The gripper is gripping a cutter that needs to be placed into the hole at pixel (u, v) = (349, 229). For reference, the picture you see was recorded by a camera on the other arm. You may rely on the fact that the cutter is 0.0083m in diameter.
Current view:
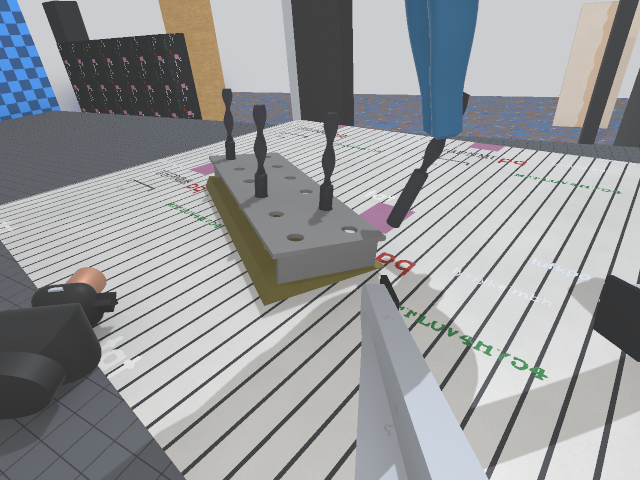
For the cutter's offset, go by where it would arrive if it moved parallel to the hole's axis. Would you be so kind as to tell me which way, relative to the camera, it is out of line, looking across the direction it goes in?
Away from the camera
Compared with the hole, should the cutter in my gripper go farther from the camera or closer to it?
It should go closer to the camera.
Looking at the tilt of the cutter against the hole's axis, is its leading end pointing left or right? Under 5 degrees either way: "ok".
left
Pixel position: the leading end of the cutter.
(392, 225)
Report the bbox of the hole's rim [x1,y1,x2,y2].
[341, 225, 357, 232]
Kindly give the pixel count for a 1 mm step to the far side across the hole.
0.8
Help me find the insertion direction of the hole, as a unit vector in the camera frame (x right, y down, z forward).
[-0.06, 0.89, 0.45]
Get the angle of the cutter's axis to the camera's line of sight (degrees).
72
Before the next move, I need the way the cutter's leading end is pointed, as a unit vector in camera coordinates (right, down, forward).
[-0.38, 0.82, 0.43]
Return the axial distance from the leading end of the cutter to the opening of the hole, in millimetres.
1.2
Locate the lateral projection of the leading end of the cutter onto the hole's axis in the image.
(349, 227)
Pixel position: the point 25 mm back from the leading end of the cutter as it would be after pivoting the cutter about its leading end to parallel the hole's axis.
(398, 183)
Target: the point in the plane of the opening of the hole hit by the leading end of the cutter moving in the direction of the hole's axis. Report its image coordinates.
(391, 226)
